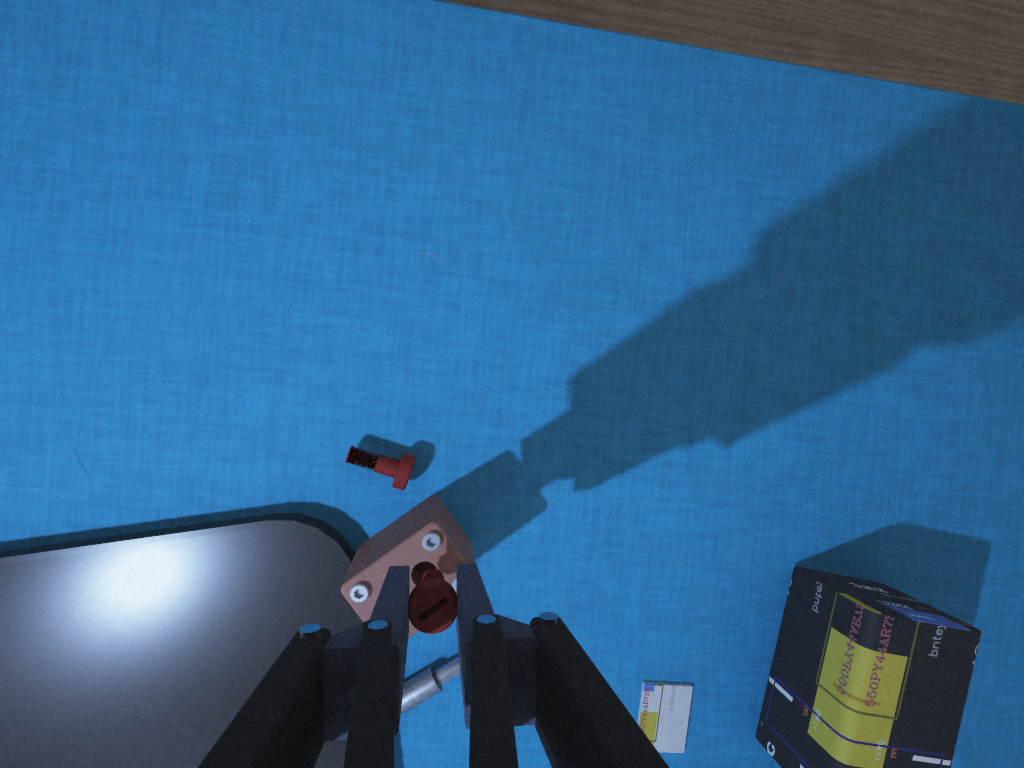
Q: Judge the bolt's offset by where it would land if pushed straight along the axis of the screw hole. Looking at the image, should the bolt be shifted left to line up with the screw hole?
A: Yes
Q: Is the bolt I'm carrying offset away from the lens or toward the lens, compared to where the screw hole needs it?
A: It's offset toward the lens.
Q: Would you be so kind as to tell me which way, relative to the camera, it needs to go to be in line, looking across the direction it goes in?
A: Away from the camera
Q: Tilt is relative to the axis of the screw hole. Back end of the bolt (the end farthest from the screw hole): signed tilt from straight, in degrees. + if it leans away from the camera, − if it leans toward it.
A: -2.1°
